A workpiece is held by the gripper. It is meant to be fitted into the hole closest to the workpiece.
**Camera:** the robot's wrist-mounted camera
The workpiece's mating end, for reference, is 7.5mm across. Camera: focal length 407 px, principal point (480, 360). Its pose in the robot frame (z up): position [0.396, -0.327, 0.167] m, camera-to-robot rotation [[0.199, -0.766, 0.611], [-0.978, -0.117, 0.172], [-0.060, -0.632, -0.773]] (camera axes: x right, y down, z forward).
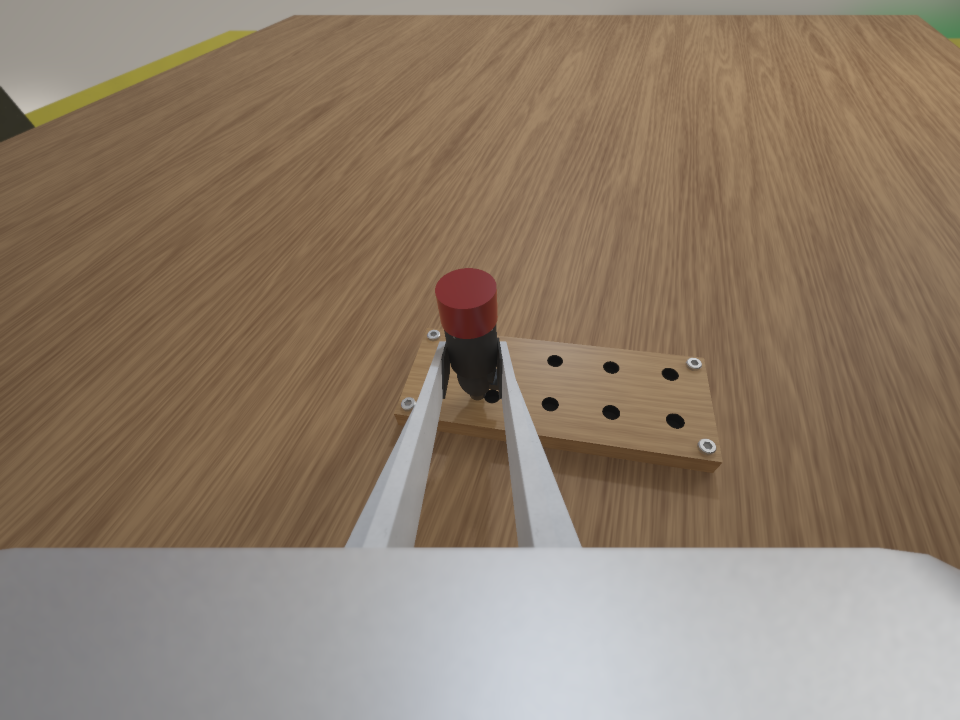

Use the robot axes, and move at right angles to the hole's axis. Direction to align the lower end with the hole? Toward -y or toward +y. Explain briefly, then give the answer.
Move to the right ≈ 6.5 mm, along [0.26, -0.96, 0.00]
Move further from the camera ≈ -0.3 mm, along [0.96, 0.26, 0.00]
y: 6.5 × -0.96 + -0.3 × 0.26 = -6.3 mm
Answer: -y

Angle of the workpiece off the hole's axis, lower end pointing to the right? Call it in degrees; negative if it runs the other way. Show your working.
Lower end at (477, 394)
50 mm back along its center line: (468, 316)
If it were straight, that would be at (468, 316)
The difference has a component of 0.0 px to the right
At about 2.75 px/mm, that's 0.0 / 2.75 = 0.0 mm
Its back end leans asin(0.0 / 50) = 0° that way
Answer: 0

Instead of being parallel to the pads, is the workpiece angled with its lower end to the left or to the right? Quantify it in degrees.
Right, 3°

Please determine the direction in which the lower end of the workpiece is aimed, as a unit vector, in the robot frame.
[0.00, 0.00, -1.00]

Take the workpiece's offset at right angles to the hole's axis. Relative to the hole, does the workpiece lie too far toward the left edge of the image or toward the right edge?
It lies too far toward the left edge.

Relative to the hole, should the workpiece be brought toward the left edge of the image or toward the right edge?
It should be brought toward the right edge.

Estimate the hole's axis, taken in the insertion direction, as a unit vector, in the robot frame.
[0.00, 0.00, -1.00]
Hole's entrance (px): (492, 396)
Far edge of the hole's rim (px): (491, 389)
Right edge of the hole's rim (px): (500, 395)
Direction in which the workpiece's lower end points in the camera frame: [0.06, 0.63, 0.77]
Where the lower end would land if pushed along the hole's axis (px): (478, 397)
